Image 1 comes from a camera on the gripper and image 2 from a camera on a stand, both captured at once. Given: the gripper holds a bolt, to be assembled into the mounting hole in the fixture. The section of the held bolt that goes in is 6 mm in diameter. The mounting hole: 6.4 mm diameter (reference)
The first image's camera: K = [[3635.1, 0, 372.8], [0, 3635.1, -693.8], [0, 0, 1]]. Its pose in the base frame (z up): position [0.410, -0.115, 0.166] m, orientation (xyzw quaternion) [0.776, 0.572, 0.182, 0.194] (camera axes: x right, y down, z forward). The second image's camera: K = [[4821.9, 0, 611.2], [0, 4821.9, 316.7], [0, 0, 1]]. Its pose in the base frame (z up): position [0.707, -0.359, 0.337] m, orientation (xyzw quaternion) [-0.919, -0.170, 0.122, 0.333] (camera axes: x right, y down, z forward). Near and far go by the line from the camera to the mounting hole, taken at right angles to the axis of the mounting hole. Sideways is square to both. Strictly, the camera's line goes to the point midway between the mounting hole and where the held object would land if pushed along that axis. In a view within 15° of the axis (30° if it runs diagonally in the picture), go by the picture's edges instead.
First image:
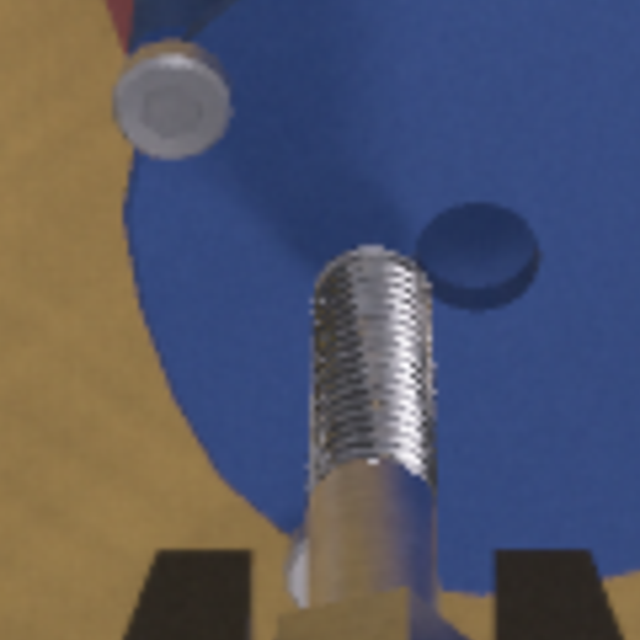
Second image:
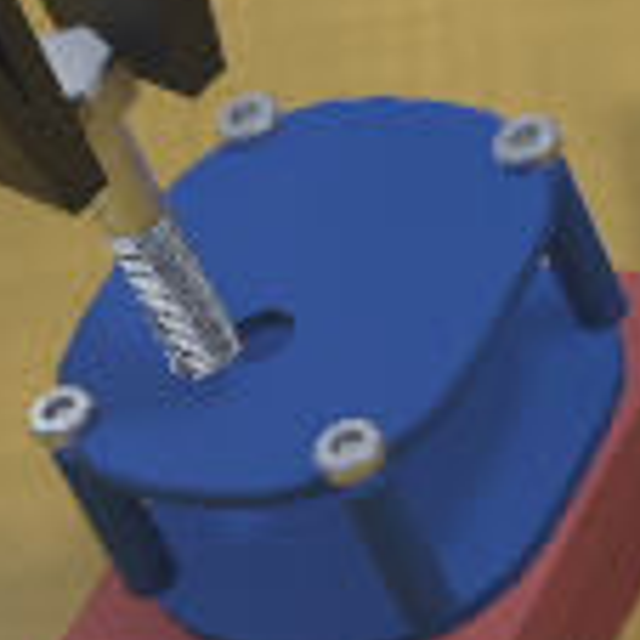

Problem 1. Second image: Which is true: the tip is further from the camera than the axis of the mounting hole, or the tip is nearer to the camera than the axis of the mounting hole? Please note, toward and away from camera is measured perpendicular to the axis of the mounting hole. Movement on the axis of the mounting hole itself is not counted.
Nearer

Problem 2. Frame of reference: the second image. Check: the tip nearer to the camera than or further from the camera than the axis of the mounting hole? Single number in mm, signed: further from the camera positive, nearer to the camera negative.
-3
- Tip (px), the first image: (372, 294)
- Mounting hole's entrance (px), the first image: (477, 257)
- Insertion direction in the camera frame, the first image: [0.00, -0.32, 0.95]
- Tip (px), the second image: (206, 354)
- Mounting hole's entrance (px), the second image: (259, 336)
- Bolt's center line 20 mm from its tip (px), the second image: (118, 185)
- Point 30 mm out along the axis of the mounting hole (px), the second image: (127, 80)
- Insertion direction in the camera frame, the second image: [0.30, 0.69, 0.66]
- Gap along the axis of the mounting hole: 3 mm
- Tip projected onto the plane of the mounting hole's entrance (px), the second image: (219, 379)
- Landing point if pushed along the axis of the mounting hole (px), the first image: (372, 260)

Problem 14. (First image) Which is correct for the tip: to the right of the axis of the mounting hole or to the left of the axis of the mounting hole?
Left

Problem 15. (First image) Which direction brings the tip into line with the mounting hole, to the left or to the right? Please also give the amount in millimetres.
5 mm right
